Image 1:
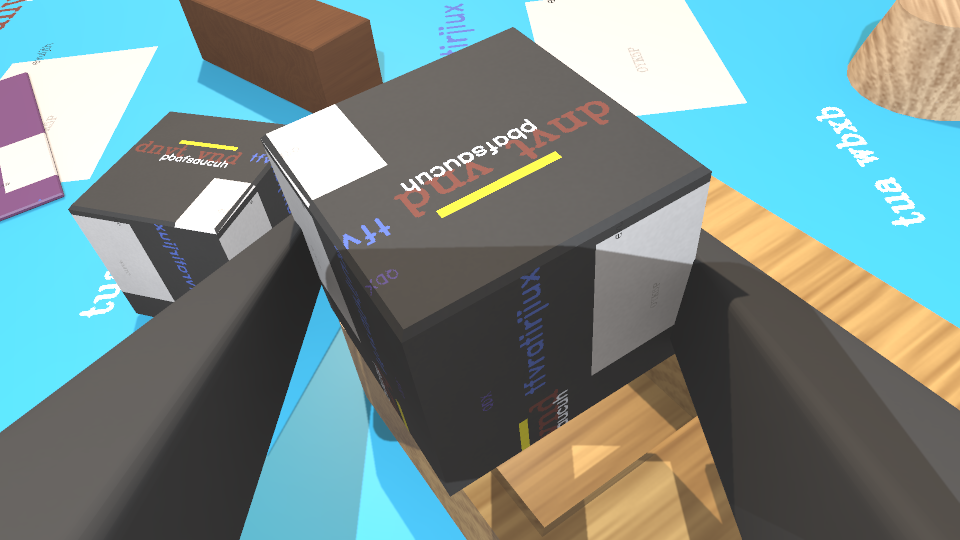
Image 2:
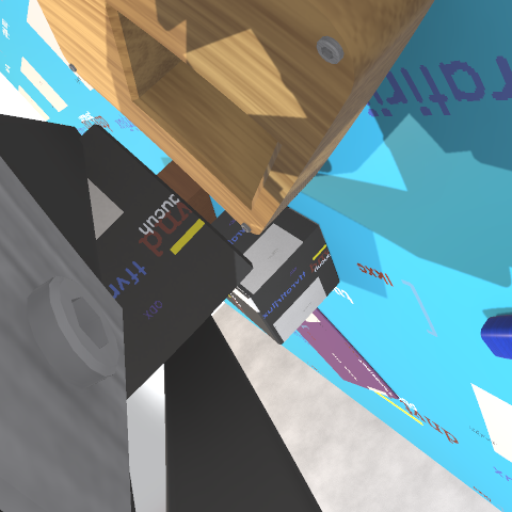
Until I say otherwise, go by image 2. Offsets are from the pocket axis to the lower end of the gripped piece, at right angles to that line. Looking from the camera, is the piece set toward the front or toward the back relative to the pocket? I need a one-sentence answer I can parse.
It is set toward the front.
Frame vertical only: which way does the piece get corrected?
Toward the top
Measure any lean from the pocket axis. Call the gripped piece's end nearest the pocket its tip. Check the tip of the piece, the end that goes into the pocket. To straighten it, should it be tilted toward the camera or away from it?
Toward the camera
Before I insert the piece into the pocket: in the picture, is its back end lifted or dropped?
Dropped
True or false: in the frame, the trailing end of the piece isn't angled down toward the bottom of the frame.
False
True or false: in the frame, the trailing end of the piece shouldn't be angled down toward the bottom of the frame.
True
